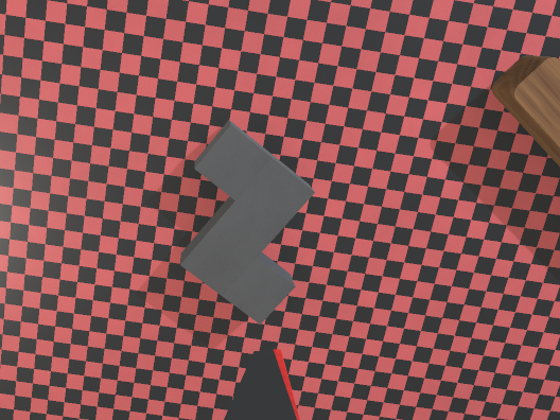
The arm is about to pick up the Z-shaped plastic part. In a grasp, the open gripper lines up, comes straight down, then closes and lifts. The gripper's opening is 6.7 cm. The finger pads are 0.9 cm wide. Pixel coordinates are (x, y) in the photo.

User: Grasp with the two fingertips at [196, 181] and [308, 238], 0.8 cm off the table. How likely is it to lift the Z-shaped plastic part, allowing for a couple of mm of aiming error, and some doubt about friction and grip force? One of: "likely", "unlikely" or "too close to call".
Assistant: too close to call
